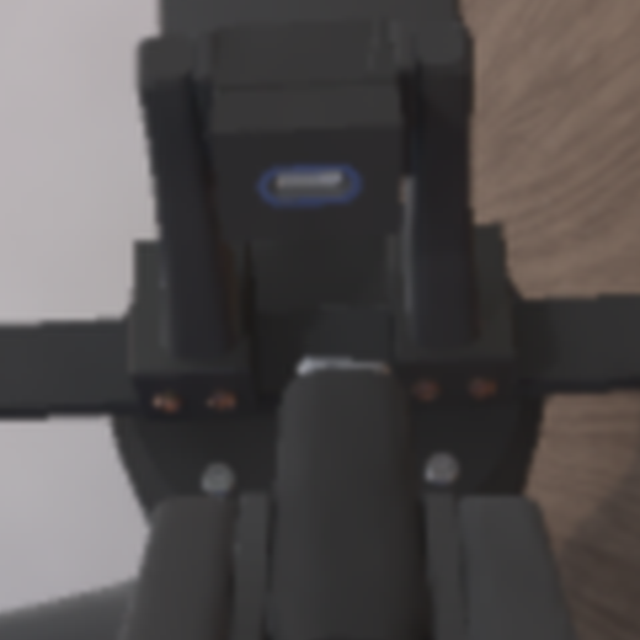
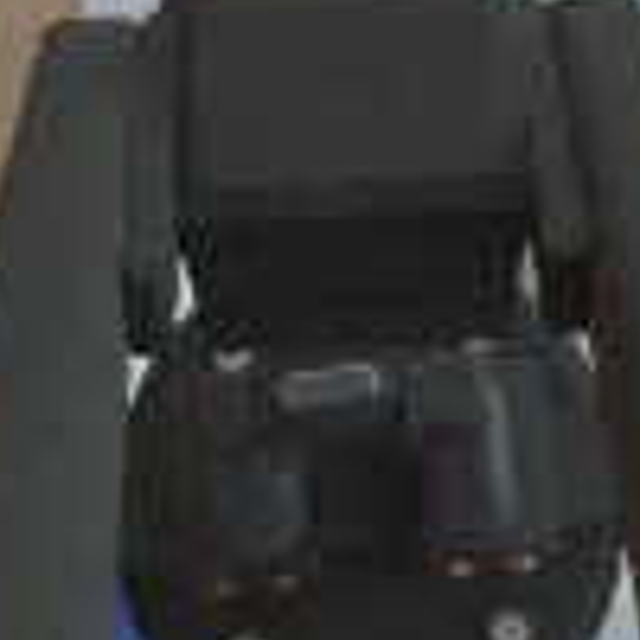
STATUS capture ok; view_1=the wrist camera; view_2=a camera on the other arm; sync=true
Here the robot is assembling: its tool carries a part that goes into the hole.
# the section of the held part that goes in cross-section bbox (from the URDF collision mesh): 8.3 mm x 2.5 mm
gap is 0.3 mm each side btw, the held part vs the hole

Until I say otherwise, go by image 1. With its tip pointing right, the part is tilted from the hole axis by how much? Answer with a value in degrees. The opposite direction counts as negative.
1
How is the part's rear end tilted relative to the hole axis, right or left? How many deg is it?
1 deg left
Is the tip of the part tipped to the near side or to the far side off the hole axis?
far side
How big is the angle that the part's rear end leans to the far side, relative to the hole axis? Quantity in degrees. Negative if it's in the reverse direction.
-16
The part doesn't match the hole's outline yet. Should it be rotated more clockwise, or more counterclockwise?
It should be rotated more counterclockwise.
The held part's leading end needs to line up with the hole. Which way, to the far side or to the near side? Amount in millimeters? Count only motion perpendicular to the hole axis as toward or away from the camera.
0.3 mm to the near side
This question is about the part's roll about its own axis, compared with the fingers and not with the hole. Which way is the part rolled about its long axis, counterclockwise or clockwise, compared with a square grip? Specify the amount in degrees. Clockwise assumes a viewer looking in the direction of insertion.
4 deg clockwise
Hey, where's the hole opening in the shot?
(309, 185)
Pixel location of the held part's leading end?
(345, 372)
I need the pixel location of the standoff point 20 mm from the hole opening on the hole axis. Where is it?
(313, 304)
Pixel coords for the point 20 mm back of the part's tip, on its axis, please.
(346, 483)
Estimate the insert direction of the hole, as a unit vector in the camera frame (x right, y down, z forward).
[-0.03, -0.66, 0.75]
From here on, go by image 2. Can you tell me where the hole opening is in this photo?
(354, 245)
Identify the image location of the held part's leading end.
(328, 386)
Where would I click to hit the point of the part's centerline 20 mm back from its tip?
(336, 390)
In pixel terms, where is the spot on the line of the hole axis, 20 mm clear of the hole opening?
(359, 341)
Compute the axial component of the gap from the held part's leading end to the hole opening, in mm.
29.6
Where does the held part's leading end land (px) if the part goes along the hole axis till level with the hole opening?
(314, 253)
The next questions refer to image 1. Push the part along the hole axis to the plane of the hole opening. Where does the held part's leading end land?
(335, 186)
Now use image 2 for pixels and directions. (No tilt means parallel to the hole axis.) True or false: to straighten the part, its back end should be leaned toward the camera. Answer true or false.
true
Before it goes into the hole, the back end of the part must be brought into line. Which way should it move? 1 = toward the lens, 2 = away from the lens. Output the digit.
1
